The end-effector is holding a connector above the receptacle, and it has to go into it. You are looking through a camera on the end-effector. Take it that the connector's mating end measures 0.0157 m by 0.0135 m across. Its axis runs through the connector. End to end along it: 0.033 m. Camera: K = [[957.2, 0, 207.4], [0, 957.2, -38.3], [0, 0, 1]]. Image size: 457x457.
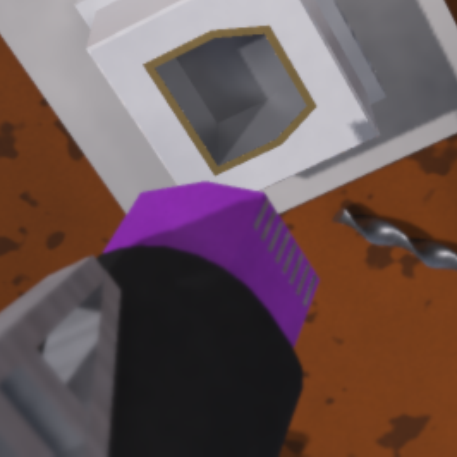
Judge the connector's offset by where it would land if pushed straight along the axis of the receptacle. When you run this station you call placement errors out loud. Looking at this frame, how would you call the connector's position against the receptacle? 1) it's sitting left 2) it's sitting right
1
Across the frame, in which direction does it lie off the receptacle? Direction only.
left
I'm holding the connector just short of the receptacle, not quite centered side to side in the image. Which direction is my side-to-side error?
Leftward.
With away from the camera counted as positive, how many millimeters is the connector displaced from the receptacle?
1.4 mm
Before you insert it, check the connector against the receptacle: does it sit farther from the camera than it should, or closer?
Farther
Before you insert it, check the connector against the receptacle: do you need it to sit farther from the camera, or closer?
Closer
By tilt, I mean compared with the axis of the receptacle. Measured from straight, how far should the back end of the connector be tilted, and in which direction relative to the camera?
10.8°, toward the camera
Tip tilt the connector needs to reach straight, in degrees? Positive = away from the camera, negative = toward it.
+10.8°
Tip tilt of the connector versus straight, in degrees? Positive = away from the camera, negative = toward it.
-10.8°
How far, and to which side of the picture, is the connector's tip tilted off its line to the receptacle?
22.8° to the right
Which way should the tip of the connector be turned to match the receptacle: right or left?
Left
